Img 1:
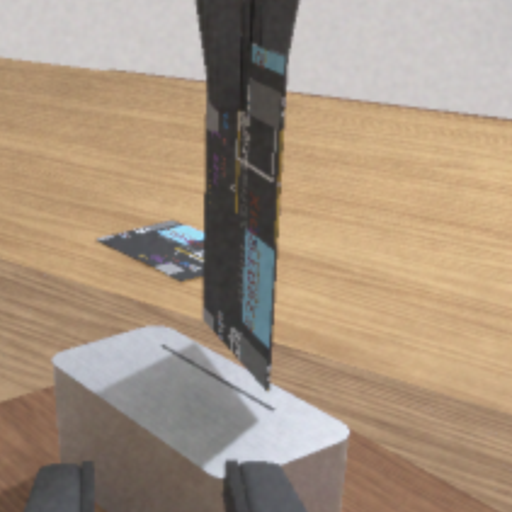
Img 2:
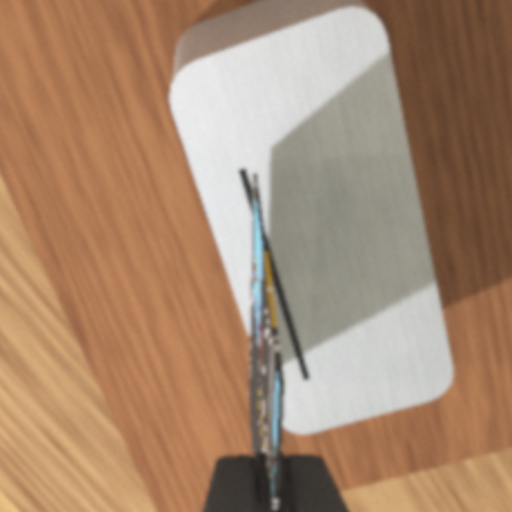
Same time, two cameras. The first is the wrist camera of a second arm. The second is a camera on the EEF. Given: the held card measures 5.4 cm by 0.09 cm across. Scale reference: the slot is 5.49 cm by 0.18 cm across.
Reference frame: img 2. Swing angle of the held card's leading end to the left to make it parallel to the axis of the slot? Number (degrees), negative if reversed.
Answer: 0
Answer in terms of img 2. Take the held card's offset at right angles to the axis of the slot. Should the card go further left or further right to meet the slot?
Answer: right
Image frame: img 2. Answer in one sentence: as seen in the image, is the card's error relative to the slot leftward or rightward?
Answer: Its error is leftward.
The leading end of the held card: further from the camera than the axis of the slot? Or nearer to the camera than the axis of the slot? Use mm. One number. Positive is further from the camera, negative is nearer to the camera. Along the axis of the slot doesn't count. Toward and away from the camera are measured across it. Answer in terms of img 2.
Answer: -1.2
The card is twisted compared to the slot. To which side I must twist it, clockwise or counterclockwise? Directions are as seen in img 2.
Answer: Counterclockwise
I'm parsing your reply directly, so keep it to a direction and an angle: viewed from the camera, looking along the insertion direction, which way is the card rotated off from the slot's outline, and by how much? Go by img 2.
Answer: clockwise 18°
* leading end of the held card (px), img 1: (233,353)
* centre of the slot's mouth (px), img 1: (214,375)
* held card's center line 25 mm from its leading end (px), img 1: (236,272)
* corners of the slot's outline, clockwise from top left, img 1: (160,346), (165,345), (275,408), (270,410)
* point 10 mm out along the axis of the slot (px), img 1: (214,345)
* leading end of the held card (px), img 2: (252,293)
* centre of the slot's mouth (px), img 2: (276,281)
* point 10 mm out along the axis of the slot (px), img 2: (279,300)
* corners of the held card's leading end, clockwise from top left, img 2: (252,179), (257,179), (252,391), (248,391)
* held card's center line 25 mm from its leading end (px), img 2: (257,346)
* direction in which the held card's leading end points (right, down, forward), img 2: [0.01, -0.58, 0.81]
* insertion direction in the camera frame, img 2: [0.00, -0.58, 0.81]
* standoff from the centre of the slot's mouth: 6.6 mm
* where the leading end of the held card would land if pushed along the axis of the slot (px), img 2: (251,280)
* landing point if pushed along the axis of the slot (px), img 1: (233,373)
